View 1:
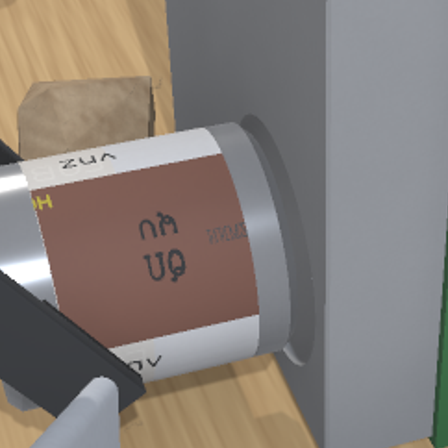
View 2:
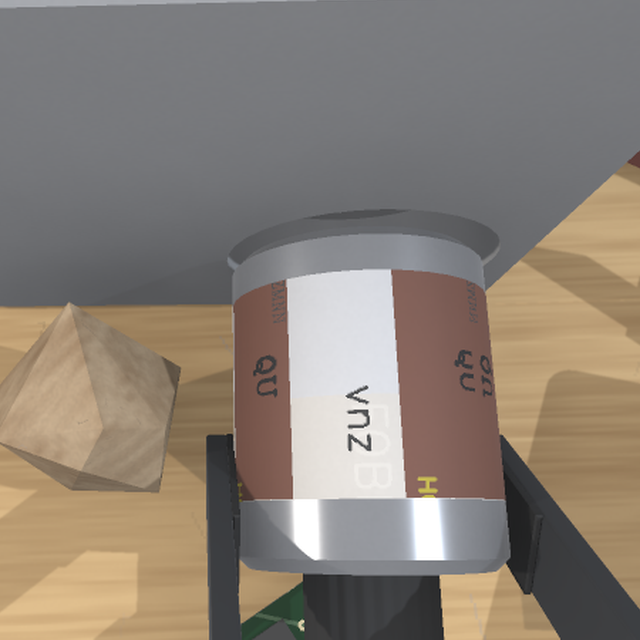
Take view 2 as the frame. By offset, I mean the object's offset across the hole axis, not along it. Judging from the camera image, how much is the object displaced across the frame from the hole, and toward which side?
1 mm toward the left
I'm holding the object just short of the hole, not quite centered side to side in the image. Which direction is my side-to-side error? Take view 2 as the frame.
Leftward.
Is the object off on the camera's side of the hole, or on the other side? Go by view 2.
the camera's side
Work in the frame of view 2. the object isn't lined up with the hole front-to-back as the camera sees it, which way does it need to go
back, away from the camera
